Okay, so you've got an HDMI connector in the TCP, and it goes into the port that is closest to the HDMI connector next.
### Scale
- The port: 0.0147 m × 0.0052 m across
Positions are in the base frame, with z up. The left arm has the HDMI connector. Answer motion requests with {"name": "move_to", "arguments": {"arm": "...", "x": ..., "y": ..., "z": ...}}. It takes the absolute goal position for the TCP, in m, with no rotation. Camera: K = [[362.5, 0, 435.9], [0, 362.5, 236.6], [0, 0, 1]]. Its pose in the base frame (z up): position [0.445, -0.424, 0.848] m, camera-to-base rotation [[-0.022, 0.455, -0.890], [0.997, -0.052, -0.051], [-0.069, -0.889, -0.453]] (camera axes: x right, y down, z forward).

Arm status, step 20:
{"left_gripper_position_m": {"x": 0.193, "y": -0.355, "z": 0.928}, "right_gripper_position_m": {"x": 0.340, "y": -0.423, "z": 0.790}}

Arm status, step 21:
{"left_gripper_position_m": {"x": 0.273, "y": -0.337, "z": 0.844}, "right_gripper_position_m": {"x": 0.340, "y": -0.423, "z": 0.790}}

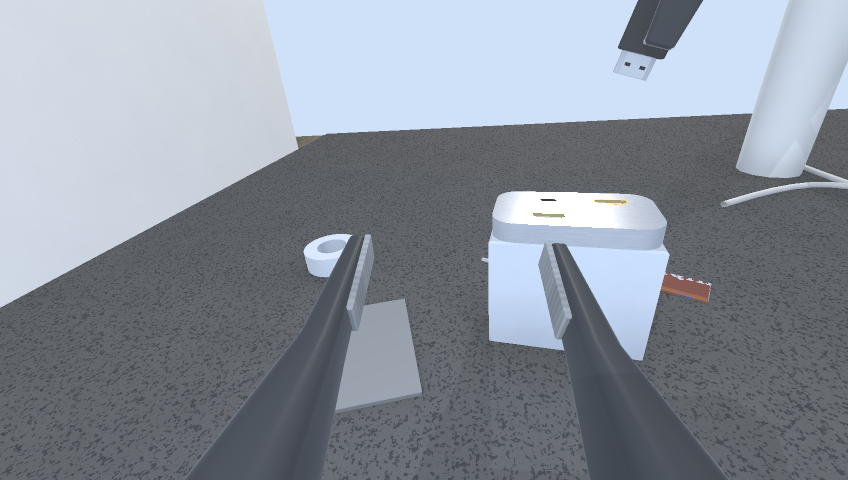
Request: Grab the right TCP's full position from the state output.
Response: {"x": 0.340, "y": -0.423, "z": 0.790}

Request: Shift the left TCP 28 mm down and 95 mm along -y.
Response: {"name": "move_to", "arguments": {"arm": "left", "x": 0.273, "y": -0.432, "z": 0.816}}

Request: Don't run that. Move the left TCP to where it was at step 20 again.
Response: {"name": "move_to", "arguments": {"arm": "left", "x": 0.193, "y": -0.355, "z": 0.928}}
